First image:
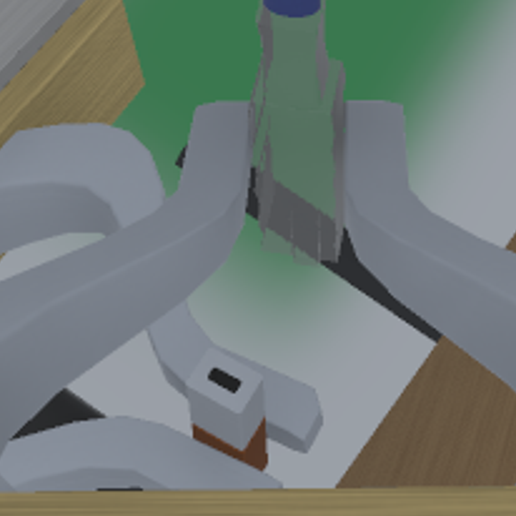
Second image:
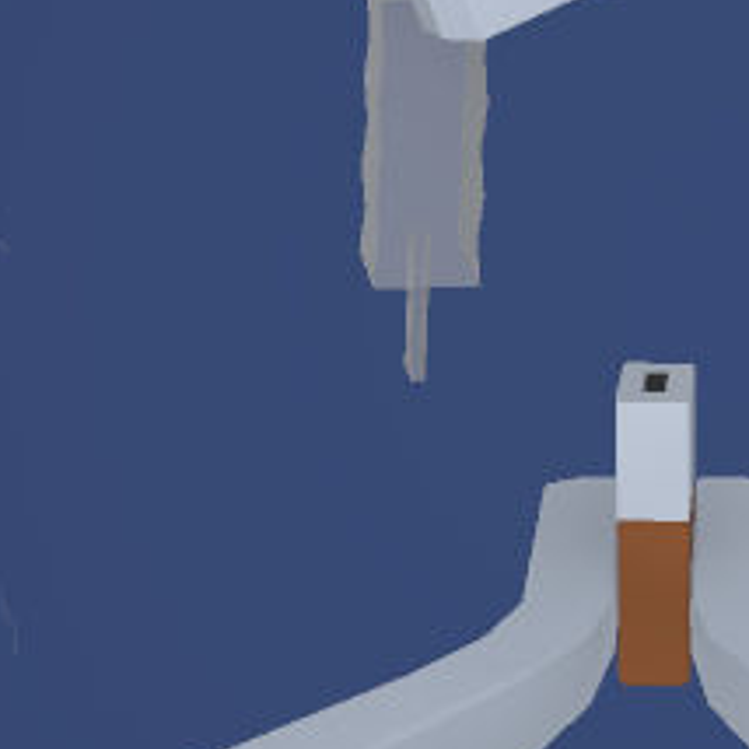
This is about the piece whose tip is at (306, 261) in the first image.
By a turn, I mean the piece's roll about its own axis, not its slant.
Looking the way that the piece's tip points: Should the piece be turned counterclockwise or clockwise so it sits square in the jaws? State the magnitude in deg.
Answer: counterclockwise, 9°
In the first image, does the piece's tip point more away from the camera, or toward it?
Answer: away
